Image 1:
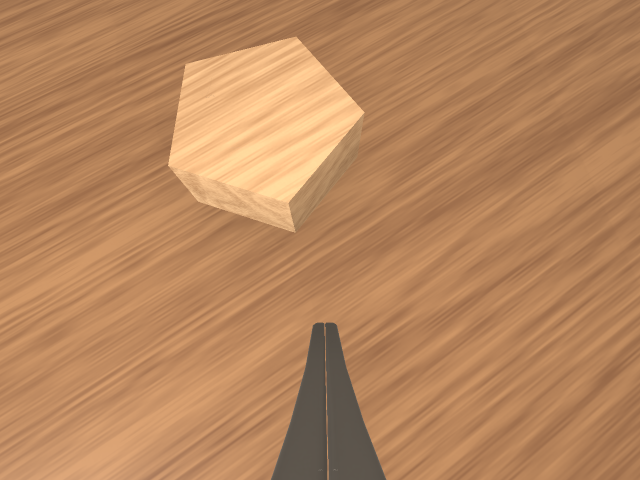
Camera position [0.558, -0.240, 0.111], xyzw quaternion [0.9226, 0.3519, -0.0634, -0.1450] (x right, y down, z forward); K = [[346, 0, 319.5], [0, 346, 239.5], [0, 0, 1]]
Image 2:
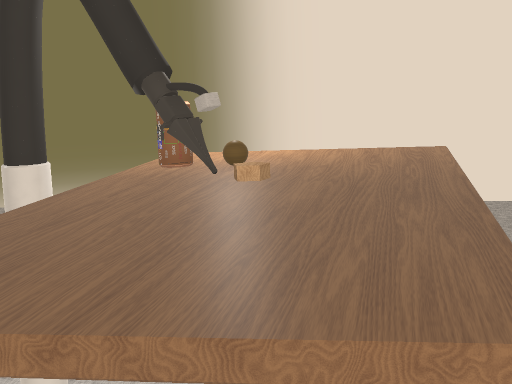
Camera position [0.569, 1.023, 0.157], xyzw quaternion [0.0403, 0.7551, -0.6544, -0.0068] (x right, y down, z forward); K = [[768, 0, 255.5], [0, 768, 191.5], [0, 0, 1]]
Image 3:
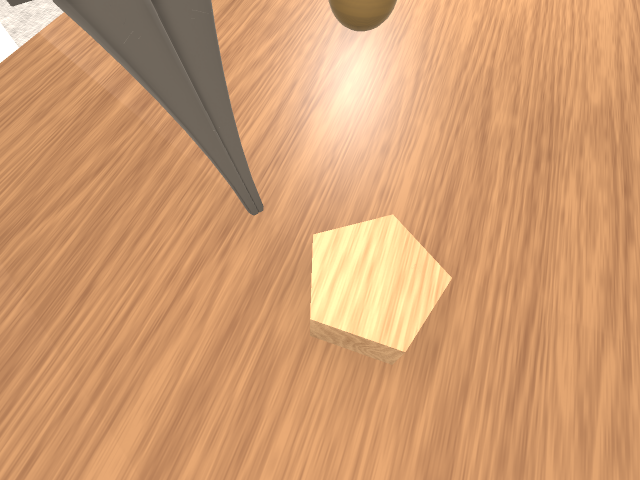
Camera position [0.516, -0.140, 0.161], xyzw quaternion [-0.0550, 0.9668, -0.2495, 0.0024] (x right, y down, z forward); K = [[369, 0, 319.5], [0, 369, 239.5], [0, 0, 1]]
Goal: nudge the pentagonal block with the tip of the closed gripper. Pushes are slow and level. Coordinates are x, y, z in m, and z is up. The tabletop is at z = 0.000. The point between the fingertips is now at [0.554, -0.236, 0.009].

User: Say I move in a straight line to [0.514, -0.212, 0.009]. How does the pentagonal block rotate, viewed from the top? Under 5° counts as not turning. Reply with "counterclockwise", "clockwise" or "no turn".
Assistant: no turn

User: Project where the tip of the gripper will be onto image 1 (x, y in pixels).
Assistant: [283, 191]

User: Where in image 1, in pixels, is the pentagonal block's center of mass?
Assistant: [267, 136]

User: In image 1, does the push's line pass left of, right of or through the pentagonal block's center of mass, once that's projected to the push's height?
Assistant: Through it

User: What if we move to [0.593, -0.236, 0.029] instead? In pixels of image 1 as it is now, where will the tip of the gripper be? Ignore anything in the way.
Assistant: [467, 456]
